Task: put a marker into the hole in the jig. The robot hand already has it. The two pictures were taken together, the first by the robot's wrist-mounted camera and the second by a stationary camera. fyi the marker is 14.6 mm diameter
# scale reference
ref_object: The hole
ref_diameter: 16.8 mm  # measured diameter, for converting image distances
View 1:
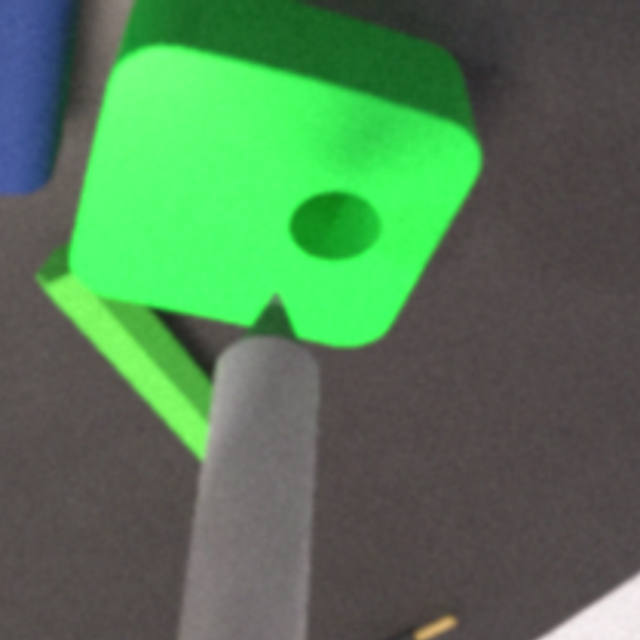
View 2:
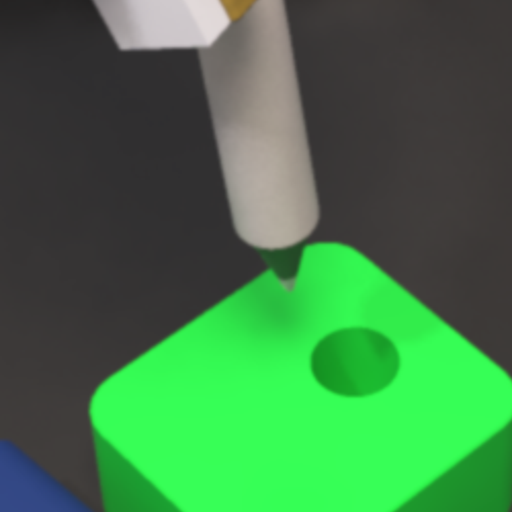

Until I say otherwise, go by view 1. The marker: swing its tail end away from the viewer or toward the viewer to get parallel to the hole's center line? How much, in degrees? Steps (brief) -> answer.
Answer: If it were straight, the marker would be seen about 42° from end-on
It's seen about 38° from end-on
Its tail end leans 42 - 38 = 4° toward the viewer, so its leading end points away from the viewer
=> 4 degrees away

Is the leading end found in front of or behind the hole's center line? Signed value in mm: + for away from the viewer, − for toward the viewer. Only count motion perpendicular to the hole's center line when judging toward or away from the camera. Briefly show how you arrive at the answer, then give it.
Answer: View 1: leading end at [276, 295], hole at [334, 227]
View 2: leading end at [289, 288], hole at [355, 361]
Let g be the gap along the axis, d the offset away from view 1's camera, and s the offset to the right in view 1
s ≈ -9.9 mm
In view 1 it looks 10.5 mm out along the axis: 0.61 g + 0.79 d + 0.03 s = 10.5
In view 2 it looks 13.1 mm out along the axis: 0.63 g - 0.38 d + 0.68 s = 13.1
Solving: g = 27.1 mm, d = -7.3 mm
=> -7.3

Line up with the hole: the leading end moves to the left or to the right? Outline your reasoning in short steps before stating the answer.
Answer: Leading end at [276, 295], hole at [334, 227]
Gap along the axis ≈ 27.1 mm
Pushed straight in, it lands at [278, 196]
Its miss has a component of 56.3 px to the left
Scale that way ≈ 5.72 px/mm
Offset = 56.3 / 5.72 = 9.8 mm
=> right

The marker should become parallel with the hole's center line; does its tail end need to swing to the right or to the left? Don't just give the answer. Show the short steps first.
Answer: Leading end at [276, 295]
50 mm back along its center line: [251, 540]
If it were straight, that would be at [272, 558]
The difference has a component of 19.6 px to the left
At about 7.98 px/mm, that's 19.6 / 7.98 = 2.5 mm
Its tail end leans asin(2.5 / 50) = 3° that way, so its leading end points to the right
=> right
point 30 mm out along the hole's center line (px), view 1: [339, 339]
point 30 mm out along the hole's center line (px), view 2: [352, 254]
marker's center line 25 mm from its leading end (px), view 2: [272, 192]
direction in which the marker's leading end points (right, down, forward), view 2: [0.09, 0.70, 0.71]
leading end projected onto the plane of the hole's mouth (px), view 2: [294, 384]
